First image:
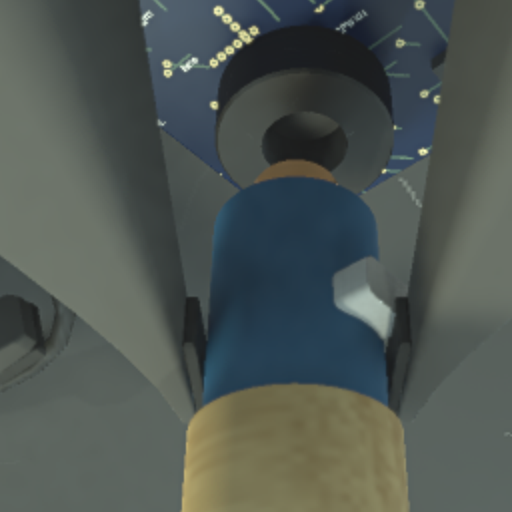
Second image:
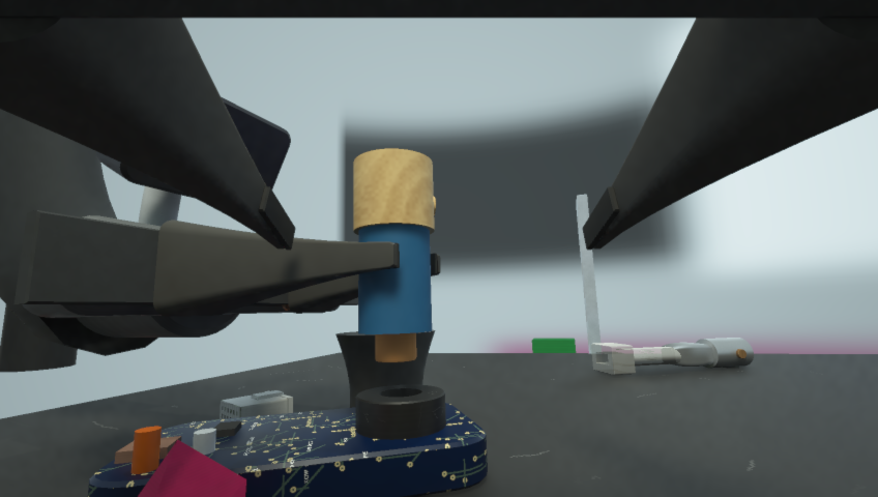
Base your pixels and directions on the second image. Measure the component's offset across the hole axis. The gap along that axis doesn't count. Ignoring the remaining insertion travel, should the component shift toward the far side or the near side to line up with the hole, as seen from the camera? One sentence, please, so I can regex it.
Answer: It should shift toward the far side.
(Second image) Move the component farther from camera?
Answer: Yes
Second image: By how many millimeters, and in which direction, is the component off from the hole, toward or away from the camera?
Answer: 1 mm toward the camera
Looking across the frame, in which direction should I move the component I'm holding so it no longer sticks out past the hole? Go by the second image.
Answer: To the right.
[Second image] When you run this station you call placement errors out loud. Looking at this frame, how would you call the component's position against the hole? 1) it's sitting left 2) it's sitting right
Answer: 1
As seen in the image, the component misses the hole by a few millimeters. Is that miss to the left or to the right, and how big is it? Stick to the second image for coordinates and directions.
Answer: To the left, 1 mm
